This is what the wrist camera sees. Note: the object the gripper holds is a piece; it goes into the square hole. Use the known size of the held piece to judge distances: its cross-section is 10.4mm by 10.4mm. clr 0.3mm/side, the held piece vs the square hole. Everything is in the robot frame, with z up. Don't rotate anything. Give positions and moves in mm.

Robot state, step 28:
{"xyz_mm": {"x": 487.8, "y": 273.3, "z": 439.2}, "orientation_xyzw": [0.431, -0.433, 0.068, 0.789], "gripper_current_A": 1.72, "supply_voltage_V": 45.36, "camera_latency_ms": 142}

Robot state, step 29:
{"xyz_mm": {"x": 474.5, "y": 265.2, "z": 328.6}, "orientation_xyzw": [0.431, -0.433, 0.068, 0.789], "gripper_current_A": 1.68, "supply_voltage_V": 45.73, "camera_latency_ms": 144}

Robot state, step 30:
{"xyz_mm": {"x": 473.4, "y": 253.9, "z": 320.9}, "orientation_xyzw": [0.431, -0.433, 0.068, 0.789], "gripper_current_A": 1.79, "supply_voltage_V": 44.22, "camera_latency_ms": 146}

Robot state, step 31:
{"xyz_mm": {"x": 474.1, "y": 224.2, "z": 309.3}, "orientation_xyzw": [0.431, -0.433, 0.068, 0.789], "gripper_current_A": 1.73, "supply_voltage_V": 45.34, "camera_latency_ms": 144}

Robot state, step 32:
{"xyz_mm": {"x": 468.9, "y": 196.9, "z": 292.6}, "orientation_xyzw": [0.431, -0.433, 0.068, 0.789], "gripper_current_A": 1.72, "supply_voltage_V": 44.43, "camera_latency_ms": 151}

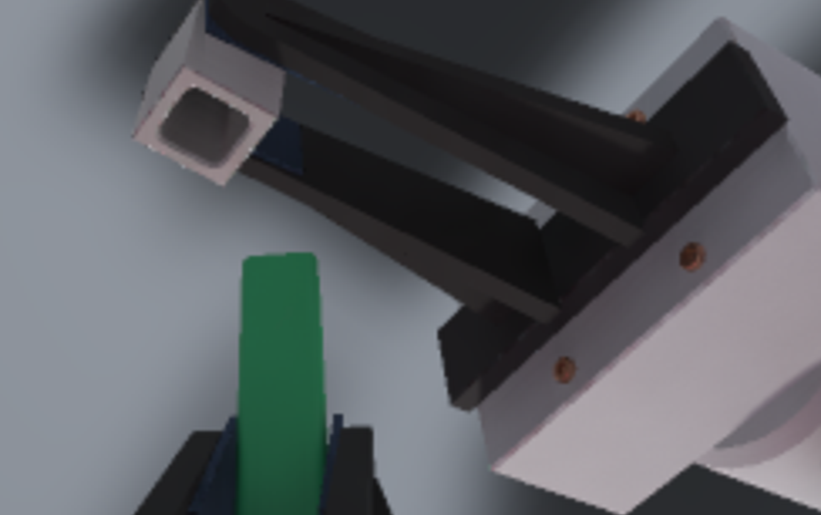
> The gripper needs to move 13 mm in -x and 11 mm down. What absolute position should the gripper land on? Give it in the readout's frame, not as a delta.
{"x": 455.9, "y": 196.9, "z": 281.6}

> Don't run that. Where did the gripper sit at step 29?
{"x": 474.5, "y": 265.2, "z": 328.6}
